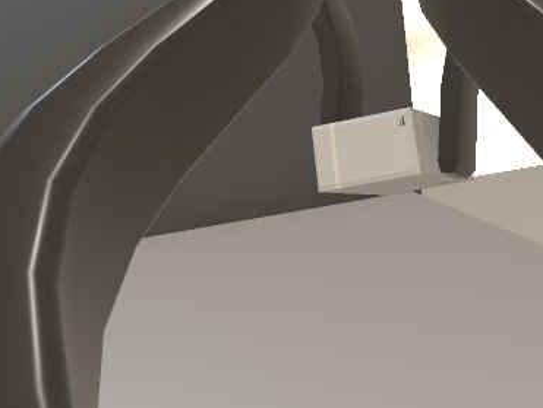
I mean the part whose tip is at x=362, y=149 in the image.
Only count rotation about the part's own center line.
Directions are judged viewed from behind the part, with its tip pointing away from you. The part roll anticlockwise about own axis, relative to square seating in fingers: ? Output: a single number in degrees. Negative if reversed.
-11
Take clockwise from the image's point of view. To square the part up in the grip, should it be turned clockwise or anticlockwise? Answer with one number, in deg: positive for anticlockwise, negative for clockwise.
-11
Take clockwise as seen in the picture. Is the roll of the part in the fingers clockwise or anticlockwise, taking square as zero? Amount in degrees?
anticlockwise, 11°
